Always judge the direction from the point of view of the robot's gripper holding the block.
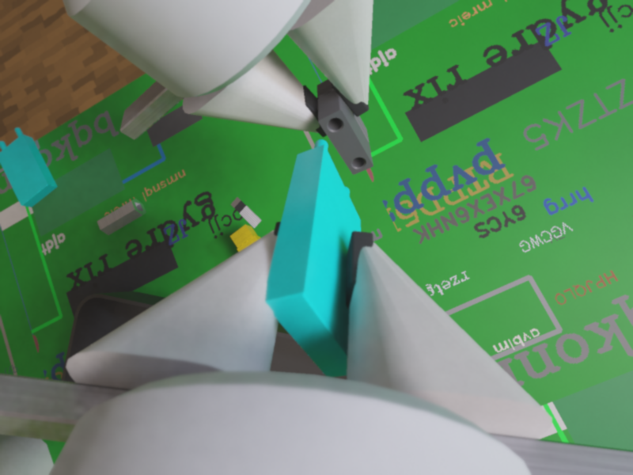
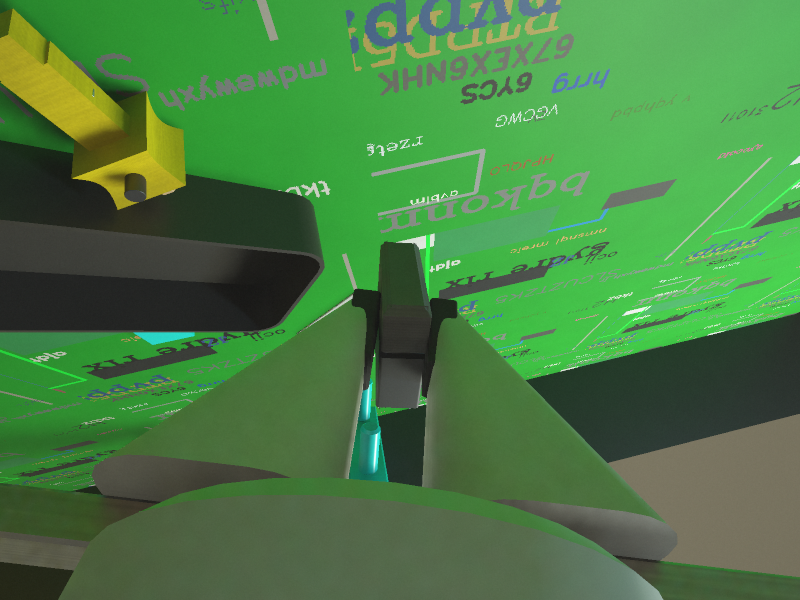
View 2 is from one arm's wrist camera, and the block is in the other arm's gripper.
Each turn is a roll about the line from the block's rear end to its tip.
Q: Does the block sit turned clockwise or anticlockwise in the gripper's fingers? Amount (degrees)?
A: 30° anticlockwise

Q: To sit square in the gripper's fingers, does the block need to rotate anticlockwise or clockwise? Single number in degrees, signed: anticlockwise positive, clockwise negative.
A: -30

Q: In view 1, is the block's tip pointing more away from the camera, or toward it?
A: Away
